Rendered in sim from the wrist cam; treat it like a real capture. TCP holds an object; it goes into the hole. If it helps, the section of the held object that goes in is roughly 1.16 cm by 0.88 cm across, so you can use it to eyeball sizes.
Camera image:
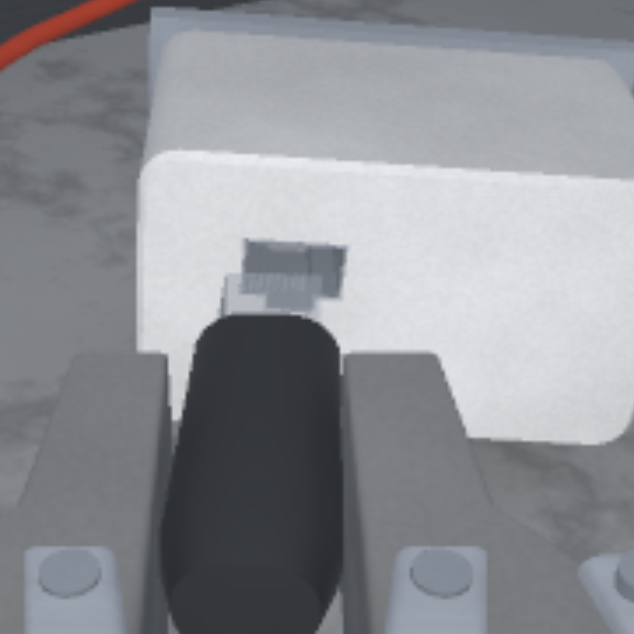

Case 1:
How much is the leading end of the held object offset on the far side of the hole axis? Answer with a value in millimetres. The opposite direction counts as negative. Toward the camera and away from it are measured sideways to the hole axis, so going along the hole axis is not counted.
0
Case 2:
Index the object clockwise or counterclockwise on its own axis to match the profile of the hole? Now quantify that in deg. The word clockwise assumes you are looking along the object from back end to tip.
Clockwise, 4°
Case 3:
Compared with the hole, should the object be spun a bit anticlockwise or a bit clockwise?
clockwise
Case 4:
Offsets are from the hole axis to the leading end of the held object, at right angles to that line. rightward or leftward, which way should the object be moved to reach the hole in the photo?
rightward
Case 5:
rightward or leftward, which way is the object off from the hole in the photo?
leftward
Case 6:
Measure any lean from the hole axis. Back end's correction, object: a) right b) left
a
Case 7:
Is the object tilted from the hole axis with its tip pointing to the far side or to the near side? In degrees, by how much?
Far side, 3°
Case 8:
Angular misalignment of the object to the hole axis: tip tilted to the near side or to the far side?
Far side
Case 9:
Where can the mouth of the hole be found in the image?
[293, 270]
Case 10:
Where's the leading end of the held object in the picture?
[273, 296]
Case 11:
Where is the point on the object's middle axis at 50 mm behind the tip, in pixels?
[248, 578]
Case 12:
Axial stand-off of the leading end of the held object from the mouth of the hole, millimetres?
7 mm
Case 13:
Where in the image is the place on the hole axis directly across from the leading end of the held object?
[294, 298]
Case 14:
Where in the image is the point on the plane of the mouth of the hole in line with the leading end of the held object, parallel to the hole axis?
[272, 268]
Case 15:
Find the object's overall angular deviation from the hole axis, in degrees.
4°
